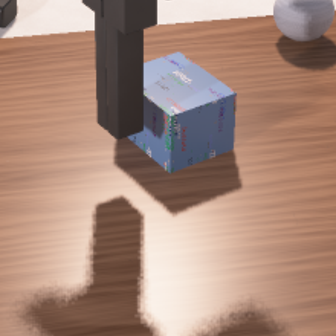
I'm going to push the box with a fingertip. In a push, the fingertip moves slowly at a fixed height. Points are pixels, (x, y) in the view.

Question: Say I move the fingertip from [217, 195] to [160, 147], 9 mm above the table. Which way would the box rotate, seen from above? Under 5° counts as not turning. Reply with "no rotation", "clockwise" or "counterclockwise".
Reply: clockwise
